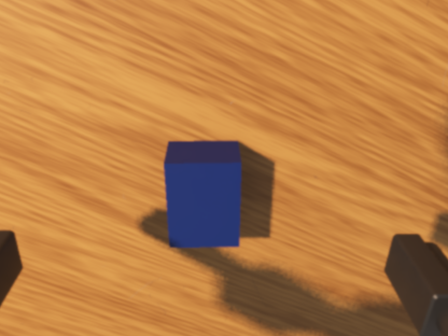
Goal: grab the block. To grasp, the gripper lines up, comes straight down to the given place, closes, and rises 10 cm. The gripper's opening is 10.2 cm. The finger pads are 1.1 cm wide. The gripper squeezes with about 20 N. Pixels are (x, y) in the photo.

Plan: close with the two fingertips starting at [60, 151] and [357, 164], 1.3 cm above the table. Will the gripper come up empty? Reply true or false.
false
